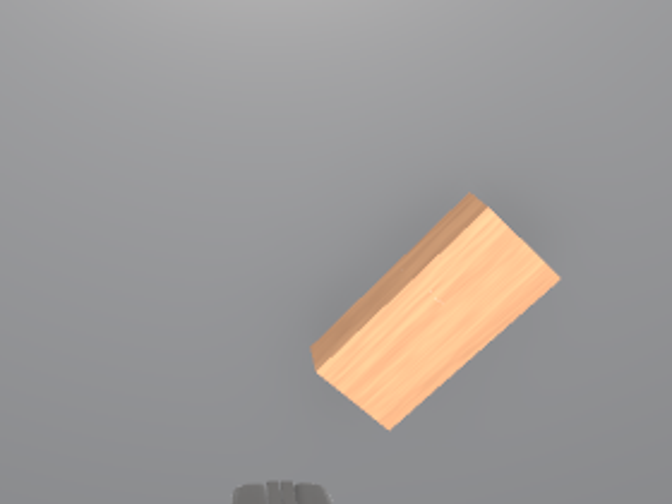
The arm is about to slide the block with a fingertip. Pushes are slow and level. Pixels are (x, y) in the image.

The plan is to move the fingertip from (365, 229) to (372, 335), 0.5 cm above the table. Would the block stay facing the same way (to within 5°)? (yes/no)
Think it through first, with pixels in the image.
In the image, it goes mostly down.
The center of mass is at (428, 315). Projected to the push's height, it's at (425, 310).
The push's line passes left of the center of mass.
Pushing down, left of the center of mass, turns it counterclockwise.
Answer: no
